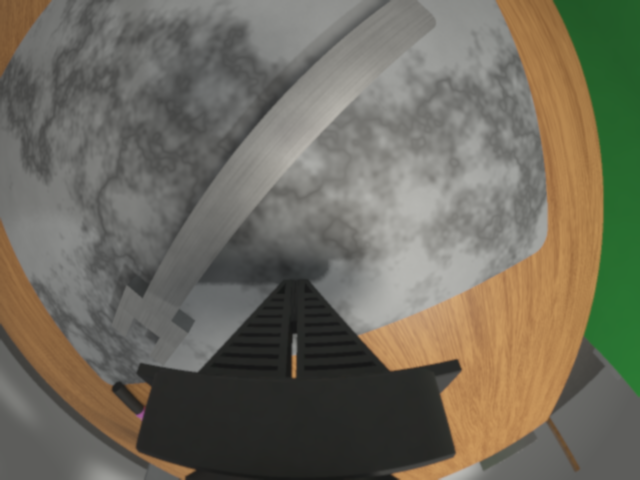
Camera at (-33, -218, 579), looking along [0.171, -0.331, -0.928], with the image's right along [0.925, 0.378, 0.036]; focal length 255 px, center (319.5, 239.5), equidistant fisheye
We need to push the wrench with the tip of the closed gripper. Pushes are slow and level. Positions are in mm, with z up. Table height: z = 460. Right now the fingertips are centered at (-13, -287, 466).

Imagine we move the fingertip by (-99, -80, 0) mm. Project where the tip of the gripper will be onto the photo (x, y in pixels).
(131, 324)

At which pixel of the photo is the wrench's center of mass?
(214, 222)

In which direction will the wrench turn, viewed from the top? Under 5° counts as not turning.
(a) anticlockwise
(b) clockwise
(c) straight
b
